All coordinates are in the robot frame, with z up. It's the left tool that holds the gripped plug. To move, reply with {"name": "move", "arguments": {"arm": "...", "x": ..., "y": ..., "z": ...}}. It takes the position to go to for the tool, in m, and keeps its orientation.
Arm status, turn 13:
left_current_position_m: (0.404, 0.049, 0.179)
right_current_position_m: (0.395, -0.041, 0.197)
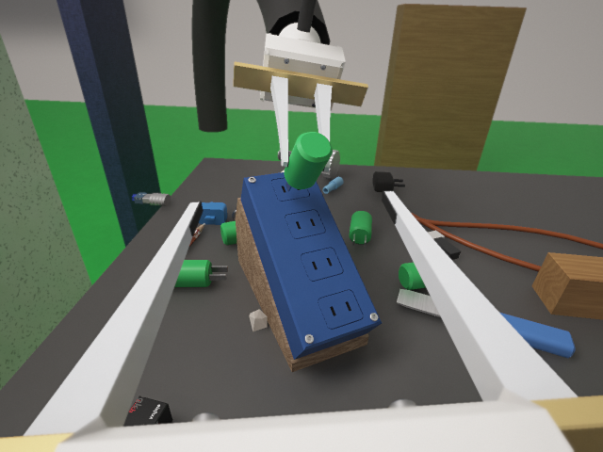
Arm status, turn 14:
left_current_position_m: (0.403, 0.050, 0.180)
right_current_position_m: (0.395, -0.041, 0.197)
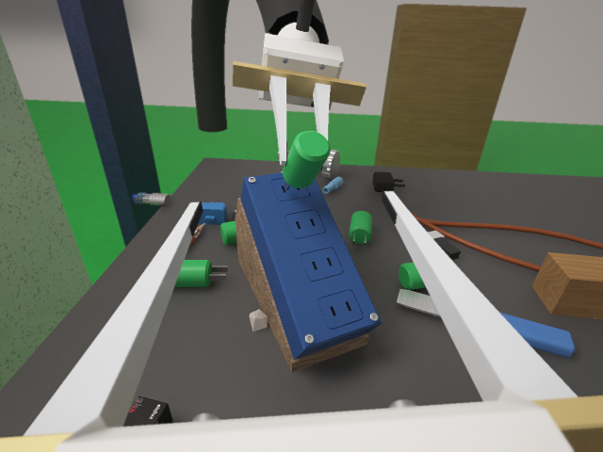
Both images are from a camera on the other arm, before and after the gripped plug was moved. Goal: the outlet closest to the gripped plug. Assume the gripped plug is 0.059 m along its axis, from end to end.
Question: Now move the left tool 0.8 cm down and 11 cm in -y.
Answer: {"name": "move", "arguments": {"arm": "left", "x": 0.403, "y": -0.060, "z": 0.172}}
